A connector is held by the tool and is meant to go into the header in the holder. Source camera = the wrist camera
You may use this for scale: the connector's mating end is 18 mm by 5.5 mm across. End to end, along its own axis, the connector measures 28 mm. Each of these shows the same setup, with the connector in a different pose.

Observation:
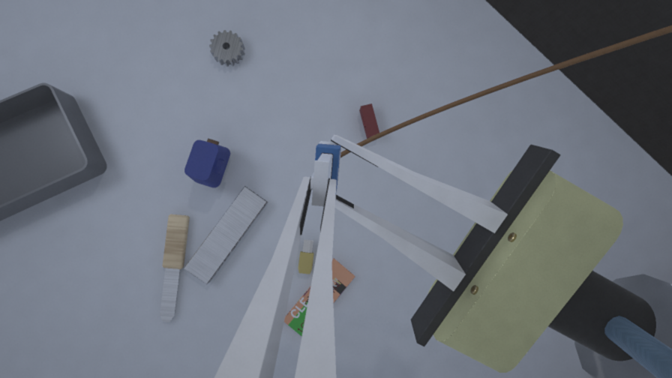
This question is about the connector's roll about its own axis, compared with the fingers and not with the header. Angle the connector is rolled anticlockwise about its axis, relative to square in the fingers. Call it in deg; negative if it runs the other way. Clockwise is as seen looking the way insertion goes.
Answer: 0.0

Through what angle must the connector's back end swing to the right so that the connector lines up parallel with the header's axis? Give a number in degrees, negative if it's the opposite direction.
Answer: 0.0

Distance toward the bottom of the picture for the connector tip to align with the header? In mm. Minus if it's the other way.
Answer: 0.0

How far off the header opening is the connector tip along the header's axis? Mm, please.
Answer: Can't tell exactly when looking along the axis: roughly 0 to 7 mm. A side view would help.

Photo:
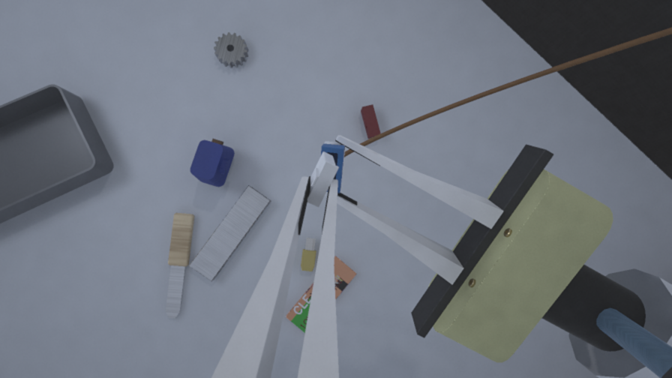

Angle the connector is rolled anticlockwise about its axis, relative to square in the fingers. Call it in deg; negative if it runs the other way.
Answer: -21.7

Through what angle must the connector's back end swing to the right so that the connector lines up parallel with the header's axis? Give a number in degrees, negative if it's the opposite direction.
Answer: -7.5

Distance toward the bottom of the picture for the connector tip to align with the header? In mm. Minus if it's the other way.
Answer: 2.2

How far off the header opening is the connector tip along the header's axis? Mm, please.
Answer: Can't tell exactly when looking along the axis: roughly 0 to 18 mm. A side view would help.

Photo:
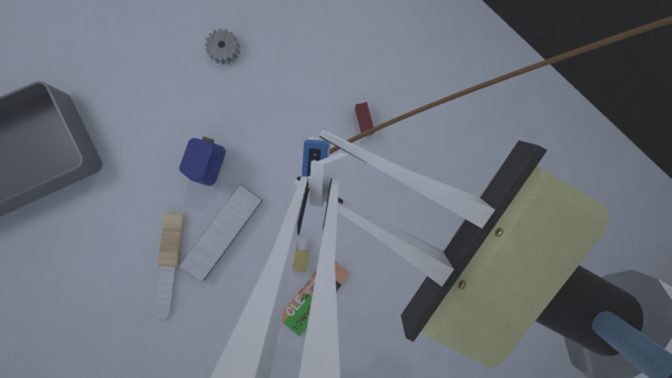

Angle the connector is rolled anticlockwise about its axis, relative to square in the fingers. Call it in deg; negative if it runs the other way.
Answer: 0.8

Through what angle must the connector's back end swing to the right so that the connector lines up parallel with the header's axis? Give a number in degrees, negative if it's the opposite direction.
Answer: 22.0

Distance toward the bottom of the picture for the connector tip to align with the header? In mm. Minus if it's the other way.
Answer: -1.5

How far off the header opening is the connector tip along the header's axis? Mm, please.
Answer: Can't tell exactly when looking along the axis: roughly 0 to 10 mm. A side view would help.

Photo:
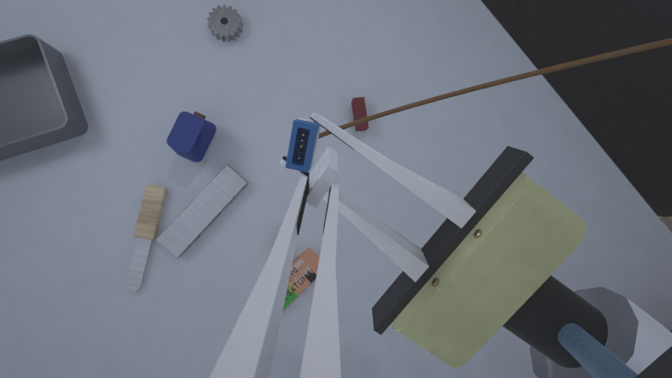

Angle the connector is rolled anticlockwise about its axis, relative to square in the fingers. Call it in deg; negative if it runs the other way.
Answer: -28.5

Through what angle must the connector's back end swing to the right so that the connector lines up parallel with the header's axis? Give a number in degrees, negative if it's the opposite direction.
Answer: -3.8

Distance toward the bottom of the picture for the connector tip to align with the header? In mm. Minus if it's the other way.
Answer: -7.9

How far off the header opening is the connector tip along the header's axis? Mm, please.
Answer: Can't tell exactly when looking along the axis: roughly 0 to 9 mm. A side view would help.

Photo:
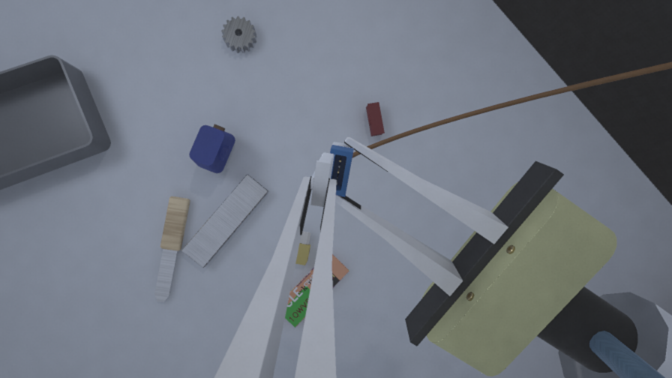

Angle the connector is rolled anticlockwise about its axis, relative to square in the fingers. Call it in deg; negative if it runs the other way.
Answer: -3.6

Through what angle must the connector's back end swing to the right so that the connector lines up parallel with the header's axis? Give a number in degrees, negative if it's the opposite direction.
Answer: 0.0

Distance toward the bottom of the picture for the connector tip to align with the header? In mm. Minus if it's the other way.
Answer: 2.4

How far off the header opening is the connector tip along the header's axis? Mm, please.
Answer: Can't tell exactly when looking along the axis: roughly 0 to 13 mm. A side view would help.

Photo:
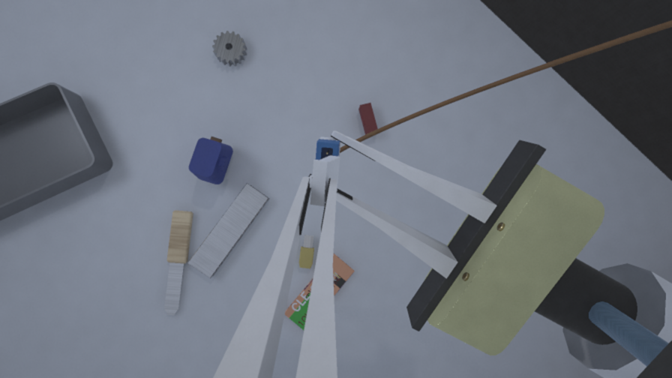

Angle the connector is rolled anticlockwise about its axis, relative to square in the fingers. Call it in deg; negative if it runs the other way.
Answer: -0.2

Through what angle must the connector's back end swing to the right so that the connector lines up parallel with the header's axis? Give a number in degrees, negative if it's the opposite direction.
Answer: 9.1

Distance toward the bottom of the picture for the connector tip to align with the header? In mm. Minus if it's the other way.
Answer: -2.1

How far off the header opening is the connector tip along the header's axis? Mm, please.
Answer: Can't tell exactly when looking along the axis: roughly 0 to 21 mm. A side view would help.

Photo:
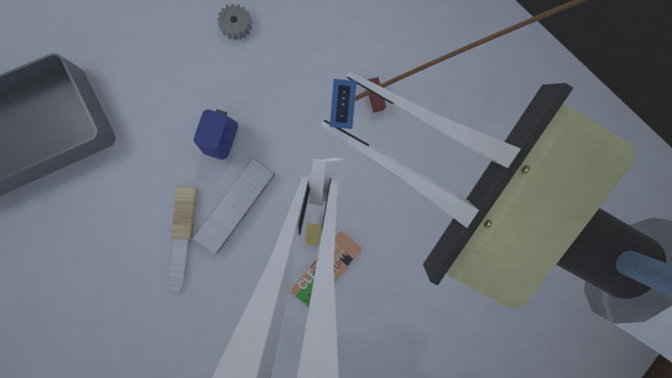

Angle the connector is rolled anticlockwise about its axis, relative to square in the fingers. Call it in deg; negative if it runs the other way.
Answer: -0.5

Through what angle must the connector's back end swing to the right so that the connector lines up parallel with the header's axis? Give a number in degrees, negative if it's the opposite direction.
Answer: 15.8

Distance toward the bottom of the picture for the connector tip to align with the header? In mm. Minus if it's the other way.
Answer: -34.9

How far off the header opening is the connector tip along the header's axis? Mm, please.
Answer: Can't tell exactly when looking along the axis: roughly 0 to 20 mm. A side view would help.

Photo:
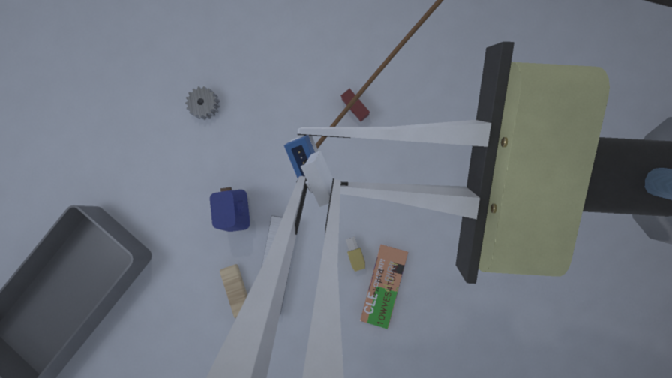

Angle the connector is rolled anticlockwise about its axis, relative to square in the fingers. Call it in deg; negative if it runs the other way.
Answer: 28.1

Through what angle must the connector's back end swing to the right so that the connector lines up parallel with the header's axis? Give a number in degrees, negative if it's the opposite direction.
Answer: 0.0

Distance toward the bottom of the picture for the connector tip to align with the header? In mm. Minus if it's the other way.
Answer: -1.6

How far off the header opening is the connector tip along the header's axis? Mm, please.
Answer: Can't tell exactly when looking along the axis: roughly 0 to 12 mm. A side view would help.
